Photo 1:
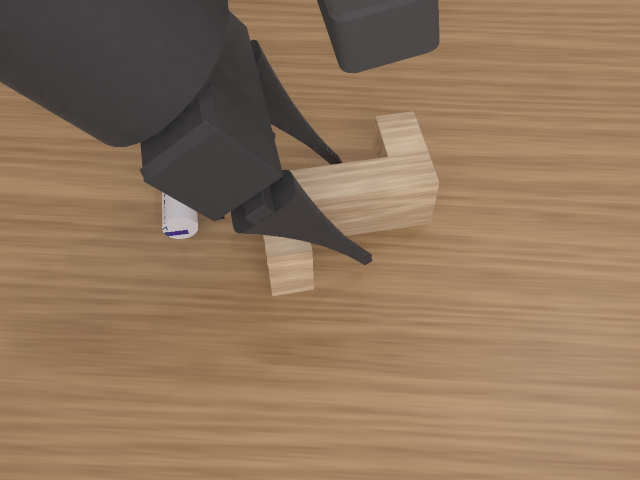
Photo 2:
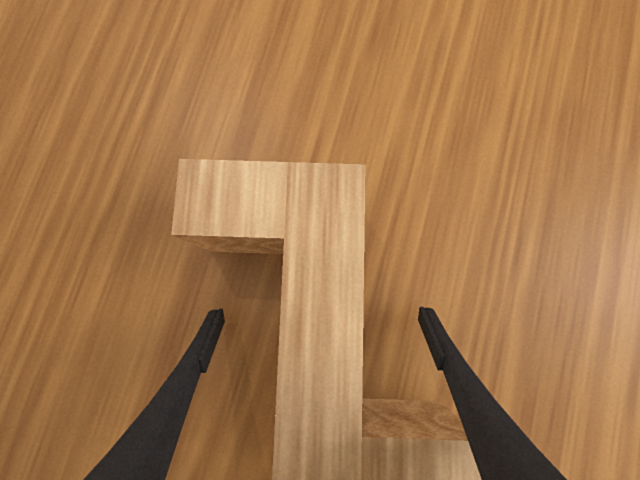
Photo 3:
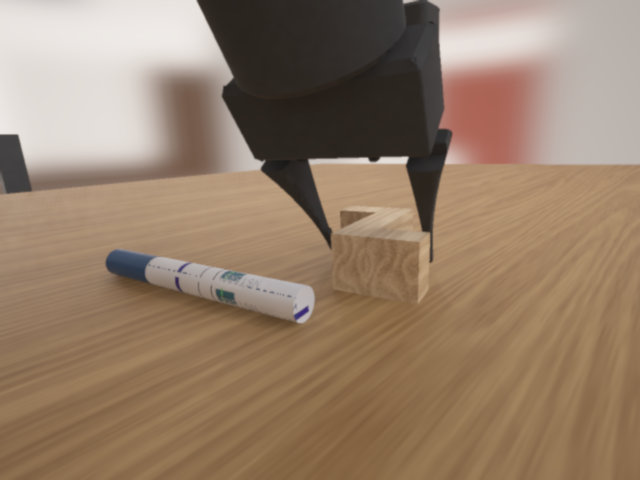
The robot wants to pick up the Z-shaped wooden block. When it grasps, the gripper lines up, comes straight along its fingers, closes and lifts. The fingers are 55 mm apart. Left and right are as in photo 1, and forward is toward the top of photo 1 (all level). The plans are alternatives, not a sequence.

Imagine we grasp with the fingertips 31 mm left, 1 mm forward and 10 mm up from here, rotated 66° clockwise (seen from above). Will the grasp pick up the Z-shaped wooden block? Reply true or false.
false

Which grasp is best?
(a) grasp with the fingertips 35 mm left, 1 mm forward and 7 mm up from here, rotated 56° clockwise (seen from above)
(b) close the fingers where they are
(b)

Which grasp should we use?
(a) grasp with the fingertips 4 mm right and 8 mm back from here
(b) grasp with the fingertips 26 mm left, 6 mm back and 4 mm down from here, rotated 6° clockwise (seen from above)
(a)

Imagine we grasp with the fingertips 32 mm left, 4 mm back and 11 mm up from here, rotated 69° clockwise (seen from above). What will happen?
It slips out as the fingers close.

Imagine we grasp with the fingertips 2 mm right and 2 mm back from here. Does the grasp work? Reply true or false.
true

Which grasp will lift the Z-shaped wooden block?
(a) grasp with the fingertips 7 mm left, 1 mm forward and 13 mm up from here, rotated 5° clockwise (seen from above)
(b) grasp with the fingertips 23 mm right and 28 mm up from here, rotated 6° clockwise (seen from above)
(a)

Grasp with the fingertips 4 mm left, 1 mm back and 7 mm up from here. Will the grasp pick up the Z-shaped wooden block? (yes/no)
yes

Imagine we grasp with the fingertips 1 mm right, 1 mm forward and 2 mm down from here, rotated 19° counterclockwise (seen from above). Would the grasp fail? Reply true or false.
false

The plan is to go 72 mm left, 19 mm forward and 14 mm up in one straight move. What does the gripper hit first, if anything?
The Z-shaped wooden block
